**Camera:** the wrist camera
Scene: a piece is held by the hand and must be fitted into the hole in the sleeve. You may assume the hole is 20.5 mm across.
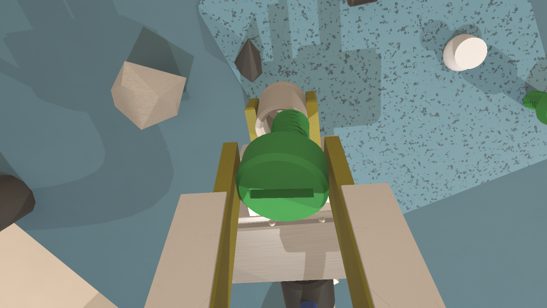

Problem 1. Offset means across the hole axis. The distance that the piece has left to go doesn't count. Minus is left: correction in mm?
-5 mm

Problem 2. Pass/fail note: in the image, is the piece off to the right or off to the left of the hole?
Off to the right

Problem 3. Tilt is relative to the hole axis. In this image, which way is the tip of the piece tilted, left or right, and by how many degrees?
Right, 5 degrees

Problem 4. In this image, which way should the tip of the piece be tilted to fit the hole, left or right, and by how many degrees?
Left, 5 degrees

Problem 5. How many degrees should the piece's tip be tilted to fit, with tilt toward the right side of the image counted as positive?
-5°

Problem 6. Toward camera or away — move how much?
5 mm away from the camera.
